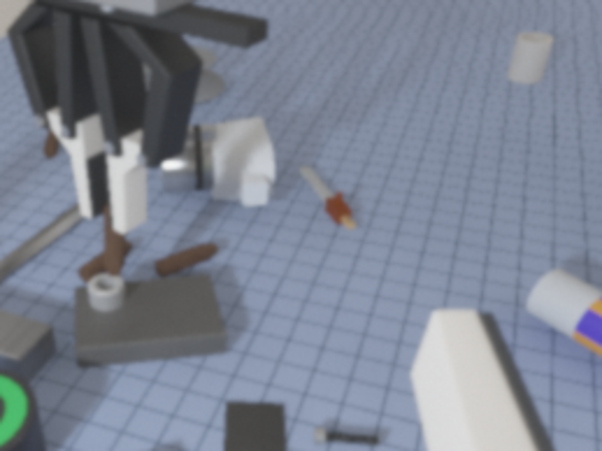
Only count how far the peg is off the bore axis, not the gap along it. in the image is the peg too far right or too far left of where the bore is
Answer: too far right

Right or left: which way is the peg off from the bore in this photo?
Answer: It's off to the right.

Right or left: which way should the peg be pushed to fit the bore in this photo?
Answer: It should be pushed to the left.

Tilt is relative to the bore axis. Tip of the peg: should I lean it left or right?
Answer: Right.

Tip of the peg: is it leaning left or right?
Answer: Left.

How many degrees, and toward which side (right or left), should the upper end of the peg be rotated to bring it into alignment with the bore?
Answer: 6° to the left
